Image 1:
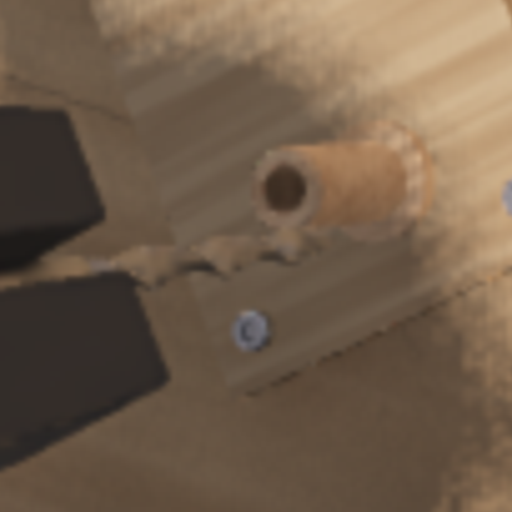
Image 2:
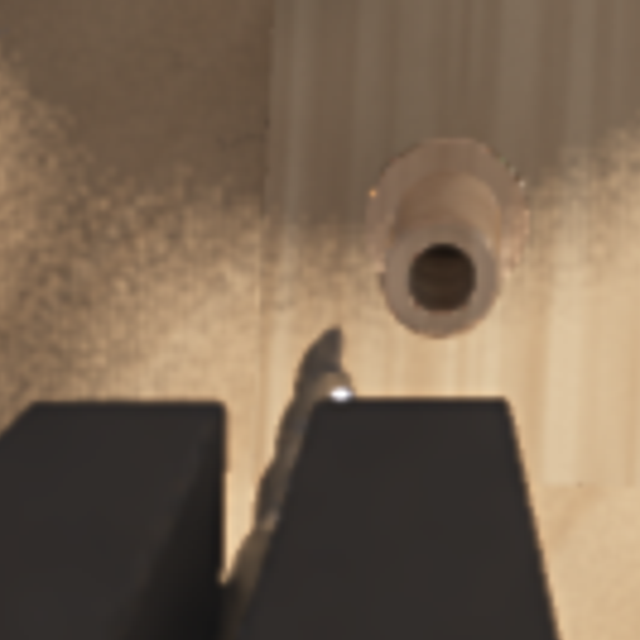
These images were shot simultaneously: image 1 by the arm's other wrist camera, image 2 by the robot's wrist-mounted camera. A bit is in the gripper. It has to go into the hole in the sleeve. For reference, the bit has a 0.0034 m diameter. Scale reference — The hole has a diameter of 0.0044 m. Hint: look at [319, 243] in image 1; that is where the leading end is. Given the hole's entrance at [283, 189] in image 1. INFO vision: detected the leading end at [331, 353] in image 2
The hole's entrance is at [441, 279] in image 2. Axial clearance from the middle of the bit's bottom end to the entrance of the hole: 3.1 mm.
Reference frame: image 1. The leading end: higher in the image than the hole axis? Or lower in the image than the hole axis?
lower
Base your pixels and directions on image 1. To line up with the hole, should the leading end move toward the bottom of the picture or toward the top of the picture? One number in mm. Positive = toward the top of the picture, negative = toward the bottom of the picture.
5.0
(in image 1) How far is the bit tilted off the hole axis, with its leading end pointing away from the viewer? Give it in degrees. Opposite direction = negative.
0
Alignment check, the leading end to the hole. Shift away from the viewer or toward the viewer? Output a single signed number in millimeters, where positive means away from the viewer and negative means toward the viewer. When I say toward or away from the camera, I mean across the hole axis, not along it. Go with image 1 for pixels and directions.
5.5
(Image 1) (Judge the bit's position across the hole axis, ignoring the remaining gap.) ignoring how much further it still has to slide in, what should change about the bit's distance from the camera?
make it farther
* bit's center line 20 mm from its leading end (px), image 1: [157, 267]
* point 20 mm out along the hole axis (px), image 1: [122, 204]
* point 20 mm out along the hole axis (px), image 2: [430, 392]
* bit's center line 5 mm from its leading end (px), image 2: [323, 382]
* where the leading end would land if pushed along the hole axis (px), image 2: [335, 336]
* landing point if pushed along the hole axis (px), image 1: [341, 240]
